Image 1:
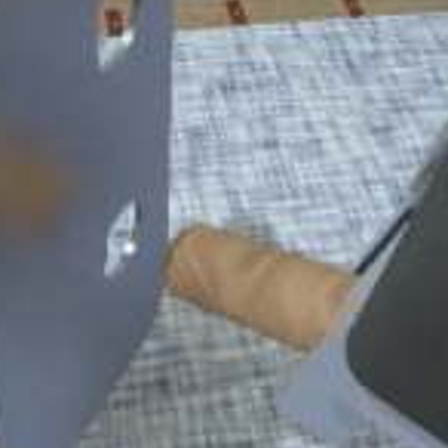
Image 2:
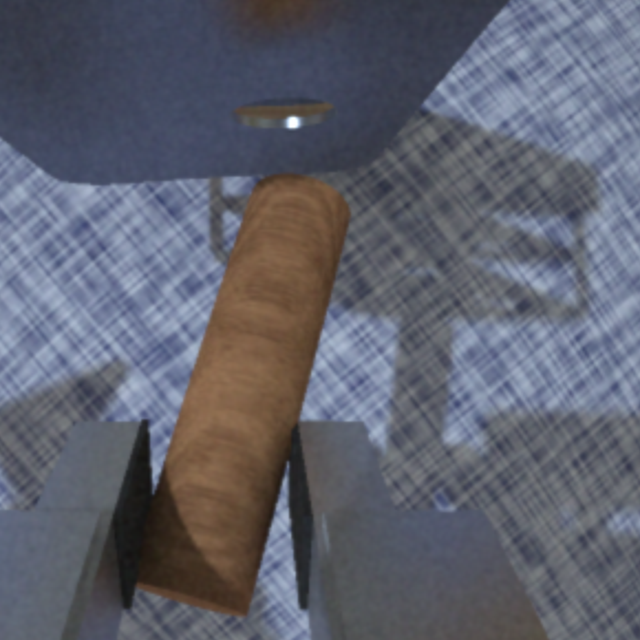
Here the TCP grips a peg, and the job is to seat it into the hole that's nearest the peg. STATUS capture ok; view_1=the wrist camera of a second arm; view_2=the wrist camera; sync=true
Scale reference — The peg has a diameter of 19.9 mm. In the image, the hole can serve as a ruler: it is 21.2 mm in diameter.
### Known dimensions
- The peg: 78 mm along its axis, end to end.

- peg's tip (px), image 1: (194,262)
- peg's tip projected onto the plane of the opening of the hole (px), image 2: (295,113)
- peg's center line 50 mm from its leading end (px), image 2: (232,441)
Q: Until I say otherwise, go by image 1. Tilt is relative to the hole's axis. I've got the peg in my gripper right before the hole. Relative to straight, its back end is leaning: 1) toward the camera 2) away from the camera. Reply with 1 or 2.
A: 1
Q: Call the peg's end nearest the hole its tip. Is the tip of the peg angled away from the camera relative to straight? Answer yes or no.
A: yes
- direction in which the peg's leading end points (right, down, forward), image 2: [0.26, -0.93, 0.27]
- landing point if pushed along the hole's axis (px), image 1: (126,234)
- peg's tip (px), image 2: (300,206)
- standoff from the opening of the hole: 19.3 mm
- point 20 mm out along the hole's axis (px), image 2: (289,210)
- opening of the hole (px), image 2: (284,113)
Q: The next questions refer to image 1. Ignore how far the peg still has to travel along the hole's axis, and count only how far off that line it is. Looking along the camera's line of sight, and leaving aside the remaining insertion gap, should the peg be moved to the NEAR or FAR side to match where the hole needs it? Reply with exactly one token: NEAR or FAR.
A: NEAR
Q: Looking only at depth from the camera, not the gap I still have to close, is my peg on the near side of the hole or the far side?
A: It's on the far side.
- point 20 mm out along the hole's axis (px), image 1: (193,269)
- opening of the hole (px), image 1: (122,240)
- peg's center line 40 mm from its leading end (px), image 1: (309,306)
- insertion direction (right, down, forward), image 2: [-0.05, -0.98, -0.19]
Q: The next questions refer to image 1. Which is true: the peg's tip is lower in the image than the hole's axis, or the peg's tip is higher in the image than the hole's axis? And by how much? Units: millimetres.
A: higher, 1.8 mm
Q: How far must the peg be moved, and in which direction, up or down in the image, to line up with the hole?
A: 1.8 mm down
